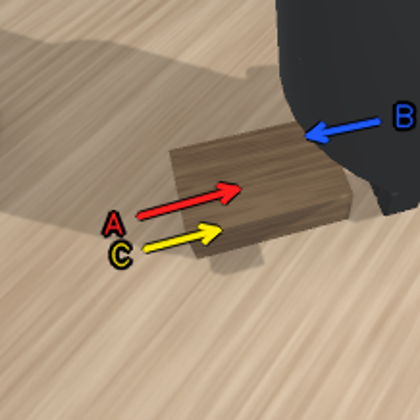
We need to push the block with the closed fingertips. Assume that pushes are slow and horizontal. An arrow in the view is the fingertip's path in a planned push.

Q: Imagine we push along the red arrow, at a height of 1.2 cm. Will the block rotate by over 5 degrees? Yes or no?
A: No
